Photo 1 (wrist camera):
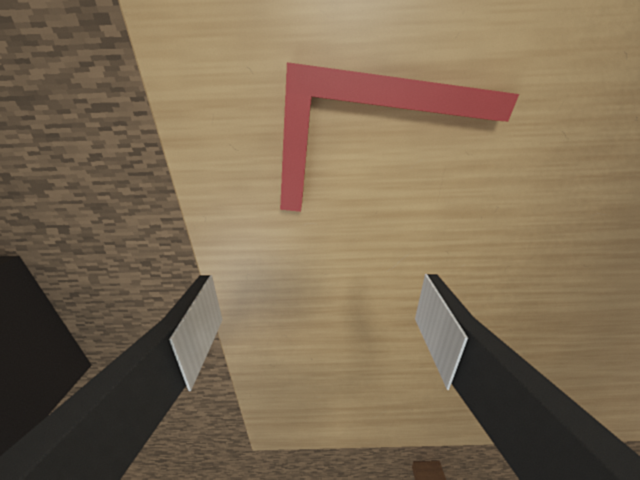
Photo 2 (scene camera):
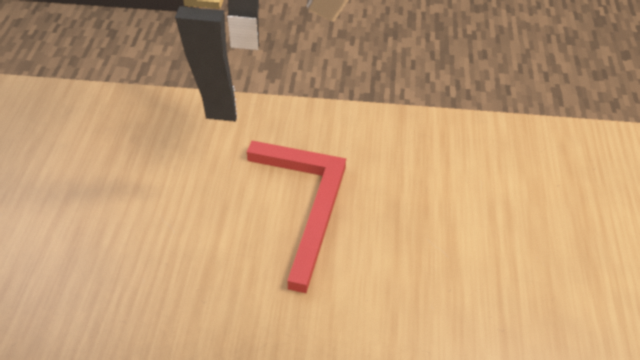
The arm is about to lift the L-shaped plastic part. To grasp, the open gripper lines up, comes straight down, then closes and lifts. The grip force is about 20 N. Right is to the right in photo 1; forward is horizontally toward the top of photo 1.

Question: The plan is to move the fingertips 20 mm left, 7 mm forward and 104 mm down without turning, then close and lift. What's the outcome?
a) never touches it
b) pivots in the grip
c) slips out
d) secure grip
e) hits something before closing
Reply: d

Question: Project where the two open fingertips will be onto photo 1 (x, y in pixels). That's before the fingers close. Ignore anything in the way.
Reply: (236, 200) and (346, 200)
